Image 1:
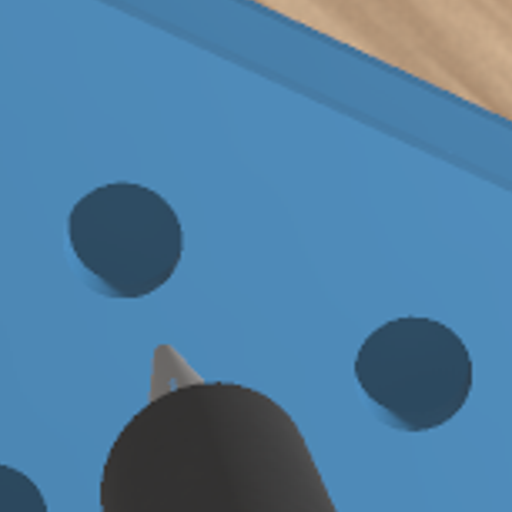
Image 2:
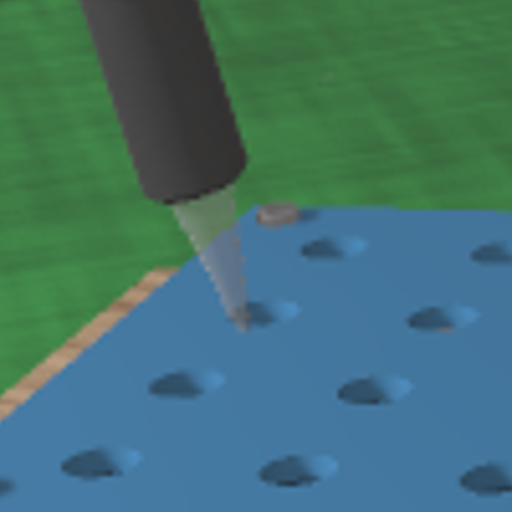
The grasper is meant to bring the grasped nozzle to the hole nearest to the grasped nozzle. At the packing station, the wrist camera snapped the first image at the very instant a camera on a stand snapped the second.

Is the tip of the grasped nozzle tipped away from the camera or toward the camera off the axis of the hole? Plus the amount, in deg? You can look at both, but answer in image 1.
away, 4°
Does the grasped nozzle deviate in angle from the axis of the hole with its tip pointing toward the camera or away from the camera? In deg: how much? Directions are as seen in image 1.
away, 4°
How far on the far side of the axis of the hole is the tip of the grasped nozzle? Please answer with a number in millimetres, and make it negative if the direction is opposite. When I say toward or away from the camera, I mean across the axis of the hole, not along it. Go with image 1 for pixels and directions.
1
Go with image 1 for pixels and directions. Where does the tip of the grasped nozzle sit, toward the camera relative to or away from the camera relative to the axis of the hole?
away
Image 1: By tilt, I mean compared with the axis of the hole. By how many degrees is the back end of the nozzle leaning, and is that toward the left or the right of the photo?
11°, toward the right.
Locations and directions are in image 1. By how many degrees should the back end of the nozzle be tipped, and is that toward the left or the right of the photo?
11°, toward the left.
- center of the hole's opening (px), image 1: [122, 240]
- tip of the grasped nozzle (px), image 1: [164, 354]
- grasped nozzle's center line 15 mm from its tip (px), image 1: [197, 457]
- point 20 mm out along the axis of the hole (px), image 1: [90, 354]
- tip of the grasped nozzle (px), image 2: [245, 330]
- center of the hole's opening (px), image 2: [298, 470]
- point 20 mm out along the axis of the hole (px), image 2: [283, 296]
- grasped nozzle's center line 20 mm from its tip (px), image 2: [191, 163]
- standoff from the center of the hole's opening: 16 mm
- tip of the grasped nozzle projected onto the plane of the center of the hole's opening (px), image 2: [258, 469]
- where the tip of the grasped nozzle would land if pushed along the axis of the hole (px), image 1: [182, 263]
